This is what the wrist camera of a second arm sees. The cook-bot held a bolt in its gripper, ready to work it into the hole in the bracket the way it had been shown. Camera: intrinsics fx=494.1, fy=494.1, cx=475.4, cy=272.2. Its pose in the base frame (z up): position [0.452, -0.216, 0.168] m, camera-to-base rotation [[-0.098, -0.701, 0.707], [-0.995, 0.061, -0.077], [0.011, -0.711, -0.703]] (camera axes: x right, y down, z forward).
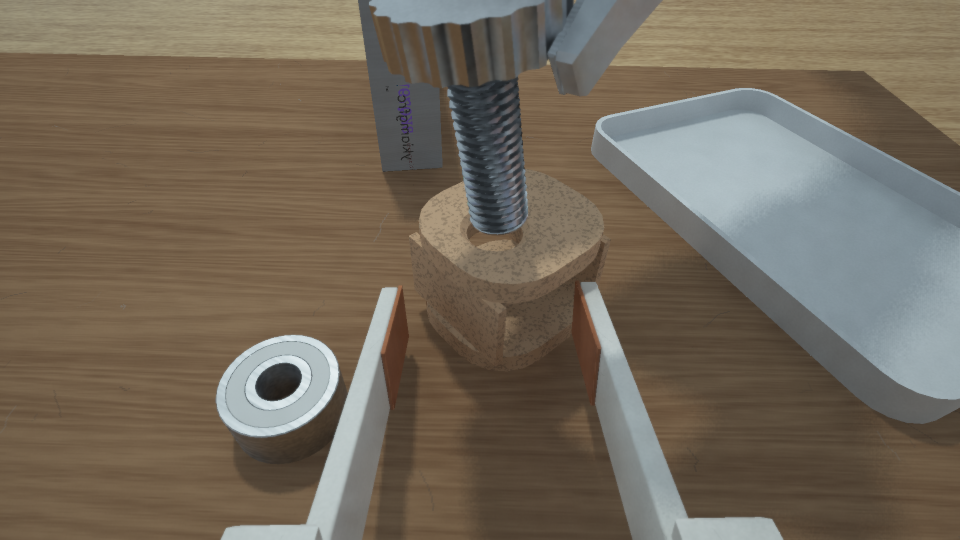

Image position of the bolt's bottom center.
(499, 217)
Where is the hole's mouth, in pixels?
(495, 227)
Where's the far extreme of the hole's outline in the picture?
(496, 210)
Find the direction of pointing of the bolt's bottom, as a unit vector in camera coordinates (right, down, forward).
[0.13, 0.68, 0.72]
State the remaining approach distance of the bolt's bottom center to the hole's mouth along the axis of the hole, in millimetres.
10.8 mm
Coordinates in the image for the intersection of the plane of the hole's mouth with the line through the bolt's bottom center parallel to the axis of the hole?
(497, 246)
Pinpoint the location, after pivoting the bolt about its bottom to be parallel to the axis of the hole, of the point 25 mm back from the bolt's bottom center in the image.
(504, 133)
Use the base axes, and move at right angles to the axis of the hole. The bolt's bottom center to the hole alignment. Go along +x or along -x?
+x
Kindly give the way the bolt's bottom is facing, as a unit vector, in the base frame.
[0.02, -0.14, -0.99]
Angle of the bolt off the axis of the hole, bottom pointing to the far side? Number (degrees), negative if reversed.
2.6
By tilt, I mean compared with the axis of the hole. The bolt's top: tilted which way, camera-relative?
Toward the camera.
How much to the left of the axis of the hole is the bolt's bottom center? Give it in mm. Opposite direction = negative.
-1.1
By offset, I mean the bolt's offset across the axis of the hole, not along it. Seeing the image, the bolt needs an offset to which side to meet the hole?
The left
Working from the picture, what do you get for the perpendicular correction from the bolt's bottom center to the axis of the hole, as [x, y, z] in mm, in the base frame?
[8.7, -0.3, 0.0]
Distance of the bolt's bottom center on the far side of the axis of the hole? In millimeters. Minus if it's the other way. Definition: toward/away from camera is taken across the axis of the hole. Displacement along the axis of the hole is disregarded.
-8.6
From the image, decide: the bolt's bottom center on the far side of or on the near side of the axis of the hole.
near side
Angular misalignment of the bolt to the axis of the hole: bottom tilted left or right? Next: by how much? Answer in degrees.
right, 8.0°
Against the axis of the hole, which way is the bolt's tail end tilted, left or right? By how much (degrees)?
left, 8.0°
